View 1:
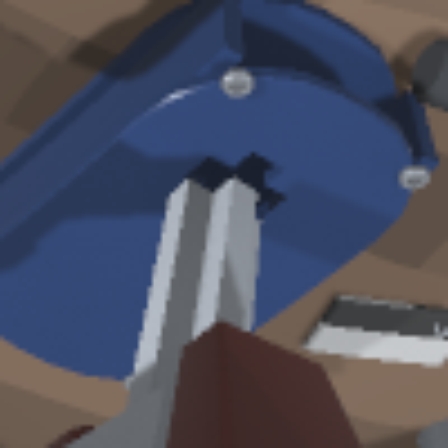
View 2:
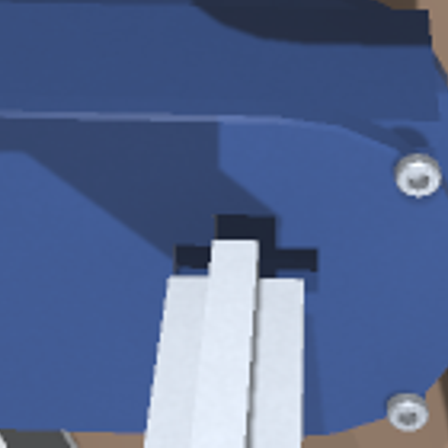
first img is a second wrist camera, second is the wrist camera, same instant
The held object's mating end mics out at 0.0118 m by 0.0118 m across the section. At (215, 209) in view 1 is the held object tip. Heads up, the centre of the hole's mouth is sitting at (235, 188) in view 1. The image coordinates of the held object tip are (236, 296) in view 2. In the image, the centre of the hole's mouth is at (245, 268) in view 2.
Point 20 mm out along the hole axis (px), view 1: (240, 295)
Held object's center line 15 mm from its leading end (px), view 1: (204, 285)
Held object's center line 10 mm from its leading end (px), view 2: (229, 387)
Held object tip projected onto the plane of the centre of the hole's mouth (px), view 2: (240, 243)
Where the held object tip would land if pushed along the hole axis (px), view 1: (214, 180)
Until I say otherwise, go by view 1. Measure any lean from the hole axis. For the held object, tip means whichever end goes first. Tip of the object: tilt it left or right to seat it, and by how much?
Left by 6°
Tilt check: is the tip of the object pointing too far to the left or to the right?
right
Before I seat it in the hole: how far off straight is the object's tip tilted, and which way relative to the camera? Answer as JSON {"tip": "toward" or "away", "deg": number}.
{"tip": "away", "deg": 5}
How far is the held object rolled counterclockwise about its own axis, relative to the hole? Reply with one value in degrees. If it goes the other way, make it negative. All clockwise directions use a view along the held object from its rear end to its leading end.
0
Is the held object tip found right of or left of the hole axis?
Left
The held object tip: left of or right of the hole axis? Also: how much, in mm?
2.7 mm left
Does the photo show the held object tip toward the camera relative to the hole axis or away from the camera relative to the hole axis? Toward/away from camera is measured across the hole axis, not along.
Toward
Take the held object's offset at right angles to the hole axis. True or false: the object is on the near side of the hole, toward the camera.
True
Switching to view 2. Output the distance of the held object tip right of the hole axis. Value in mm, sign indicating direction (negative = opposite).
-0.6
